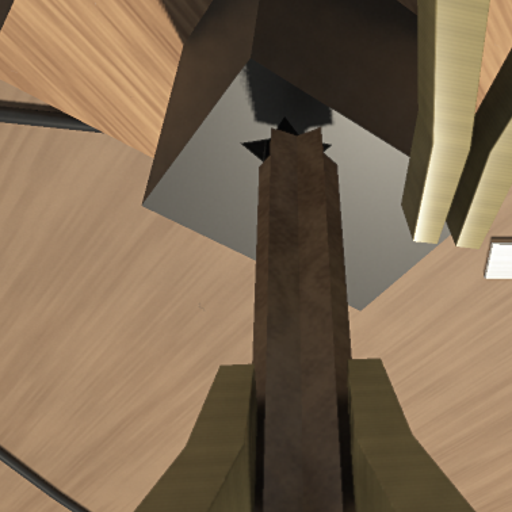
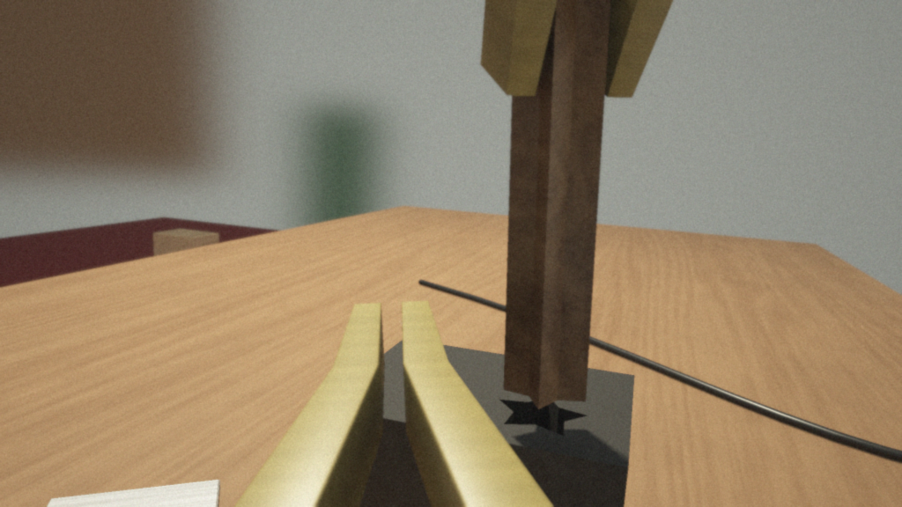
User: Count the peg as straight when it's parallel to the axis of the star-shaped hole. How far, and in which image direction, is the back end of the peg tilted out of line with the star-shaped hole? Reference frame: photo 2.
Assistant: 2° to the left
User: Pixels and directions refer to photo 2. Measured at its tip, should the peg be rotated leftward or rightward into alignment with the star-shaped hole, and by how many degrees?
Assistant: Leftward, 2°
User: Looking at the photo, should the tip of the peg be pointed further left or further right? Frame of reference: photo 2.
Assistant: It should be pointed further left.
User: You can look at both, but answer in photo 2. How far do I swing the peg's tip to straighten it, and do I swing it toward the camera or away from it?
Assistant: 3°, toward the camera
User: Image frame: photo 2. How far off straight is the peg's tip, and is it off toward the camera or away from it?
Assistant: 3°, away from the camera
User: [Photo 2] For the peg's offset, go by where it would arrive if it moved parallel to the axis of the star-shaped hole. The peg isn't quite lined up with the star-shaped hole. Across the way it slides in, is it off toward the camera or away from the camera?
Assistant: toward
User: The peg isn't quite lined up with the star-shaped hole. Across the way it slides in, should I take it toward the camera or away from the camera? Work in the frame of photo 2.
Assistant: away
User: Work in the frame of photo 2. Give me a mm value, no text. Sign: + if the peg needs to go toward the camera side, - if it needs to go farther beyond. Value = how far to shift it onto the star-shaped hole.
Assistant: -7.1
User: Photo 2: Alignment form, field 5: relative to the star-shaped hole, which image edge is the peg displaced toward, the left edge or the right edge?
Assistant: Right edge
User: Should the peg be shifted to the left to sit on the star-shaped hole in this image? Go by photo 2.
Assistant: Yes
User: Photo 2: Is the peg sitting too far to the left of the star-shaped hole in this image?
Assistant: No
